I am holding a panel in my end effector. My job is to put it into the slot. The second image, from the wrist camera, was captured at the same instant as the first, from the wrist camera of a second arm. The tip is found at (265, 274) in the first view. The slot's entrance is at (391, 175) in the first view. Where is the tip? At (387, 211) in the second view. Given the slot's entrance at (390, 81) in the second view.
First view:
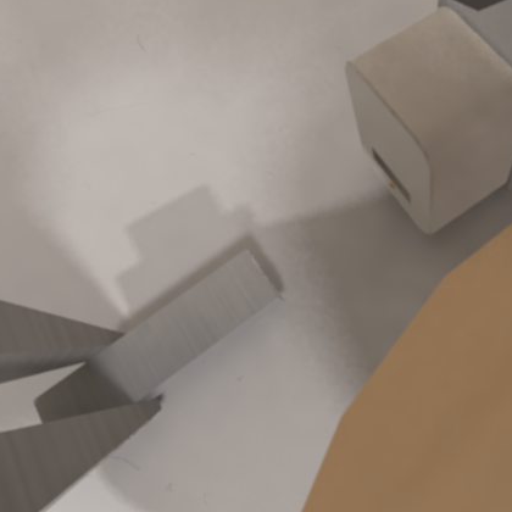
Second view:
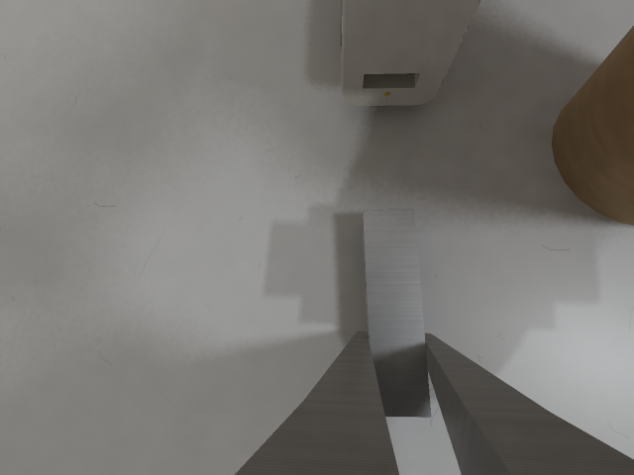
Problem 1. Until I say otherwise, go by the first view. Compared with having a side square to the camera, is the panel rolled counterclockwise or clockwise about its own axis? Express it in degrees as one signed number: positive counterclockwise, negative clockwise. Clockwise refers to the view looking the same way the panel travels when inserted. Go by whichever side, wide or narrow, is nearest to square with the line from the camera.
23
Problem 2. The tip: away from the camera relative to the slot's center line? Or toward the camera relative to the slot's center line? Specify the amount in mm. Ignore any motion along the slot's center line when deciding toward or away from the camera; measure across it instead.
Away, 9.7 mm
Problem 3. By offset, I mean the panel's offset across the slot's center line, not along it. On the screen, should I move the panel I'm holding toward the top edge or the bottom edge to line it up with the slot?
top
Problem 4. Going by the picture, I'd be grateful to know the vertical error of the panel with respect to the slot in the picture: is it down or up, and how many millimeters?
Down, 3.8 mm
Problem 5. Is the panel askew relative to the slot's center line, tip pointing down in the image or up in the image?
Up
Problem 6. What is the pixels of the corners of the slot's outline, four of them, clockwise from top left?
(371, 145), (410, 194), (410, 205), (373, 158)
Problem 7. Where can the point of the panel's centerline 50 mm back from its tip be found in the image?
(97, 396)
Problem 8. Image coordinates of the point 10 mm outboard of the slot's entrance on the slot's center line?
(360, 195)
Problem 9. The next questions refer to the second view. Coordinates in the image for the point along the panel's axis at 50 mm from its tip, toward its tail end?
(397, 369)
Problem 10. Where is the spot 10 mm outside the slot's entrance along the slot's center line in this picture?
(391, 107)
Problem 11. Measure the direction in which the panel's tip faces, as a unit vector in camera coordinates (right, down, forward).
[-0.02, -0.98, 0.20]
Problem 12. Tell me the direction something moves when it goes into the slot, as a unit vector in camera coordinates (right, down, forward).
[0.03, -0.97, 0.22]
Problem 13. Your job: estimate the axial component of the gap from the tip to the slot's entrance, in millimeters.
42.1 mm
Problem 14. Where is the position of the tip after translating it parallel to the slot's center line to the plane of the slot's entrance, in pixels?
(384, 101)
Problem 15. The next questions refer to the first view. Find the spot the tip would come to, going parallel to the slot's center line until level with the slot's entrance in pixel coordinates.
(392, 190)
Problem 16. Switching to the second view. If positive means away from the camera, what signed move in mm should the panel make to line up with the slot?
-10.2 mm
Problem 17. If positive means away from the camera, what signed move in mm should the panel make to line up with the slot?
-10.2 mm
